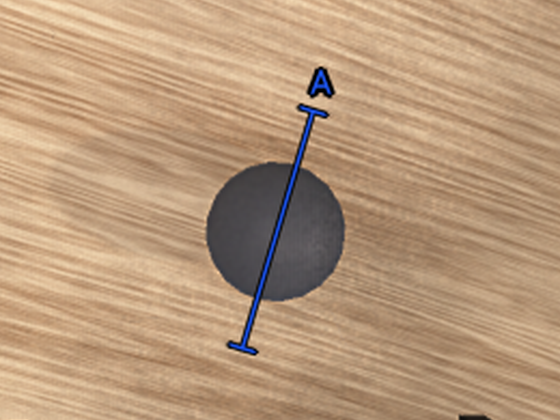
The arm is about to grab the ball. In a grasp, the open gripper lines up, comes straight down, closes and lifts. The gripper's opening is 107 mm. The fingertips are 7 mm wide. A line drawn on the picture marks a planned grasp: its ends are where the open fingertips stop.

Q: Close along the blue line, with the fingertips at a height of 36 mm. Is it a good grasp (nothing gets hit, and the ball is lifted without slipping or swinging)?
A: Yes
